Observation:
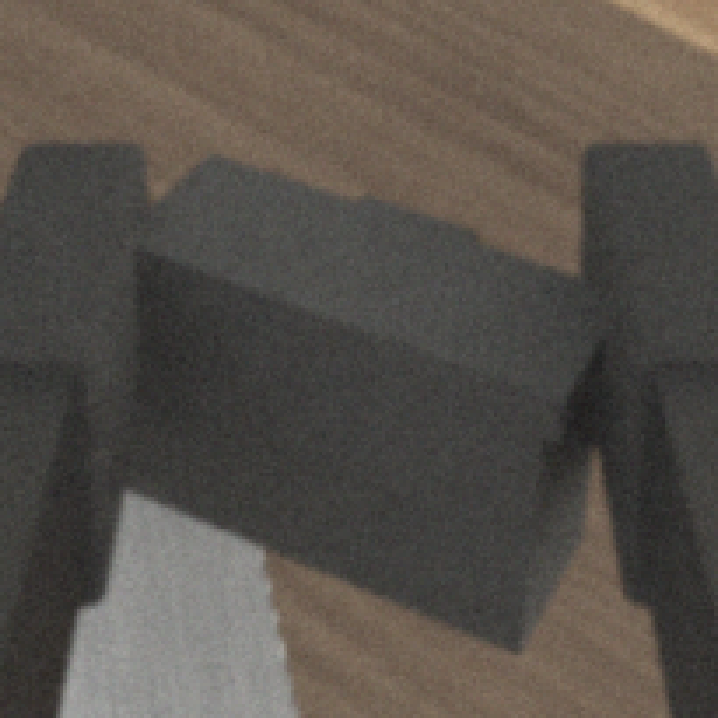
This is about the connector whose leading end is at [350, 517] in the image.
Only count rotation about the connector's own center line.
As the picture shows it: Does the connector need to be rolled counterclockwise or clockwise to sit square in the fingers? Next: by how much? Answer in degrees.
26 degrees counterclockwise

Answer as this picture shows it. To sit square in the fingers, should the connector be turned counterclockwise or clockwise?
counterclockwise

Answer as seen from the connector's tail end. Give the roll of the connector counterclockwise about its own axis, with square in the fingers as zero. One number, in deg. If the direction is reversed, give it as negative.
-26
